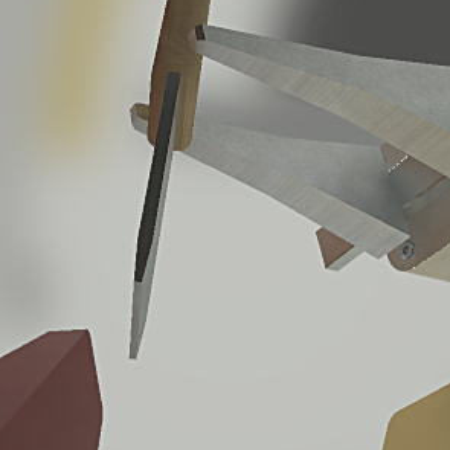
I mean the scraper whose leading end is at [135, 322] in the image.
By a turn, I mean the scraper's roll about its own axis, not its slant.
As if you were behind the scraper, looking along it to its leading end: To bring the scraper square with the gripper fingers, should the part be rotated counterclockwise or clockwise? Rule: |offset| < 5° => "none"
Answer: Counterclockwise

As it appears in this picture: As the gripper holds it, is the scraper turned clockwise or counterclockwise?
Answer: Counterclockwise

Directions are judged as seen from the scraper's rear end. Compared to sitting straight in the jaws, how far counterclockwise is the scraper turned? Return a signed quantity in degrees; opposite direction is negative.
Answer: -27

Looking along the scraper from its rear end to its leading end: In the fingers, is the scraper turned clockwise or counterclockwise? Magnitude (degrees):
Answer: Clockwise, 27°
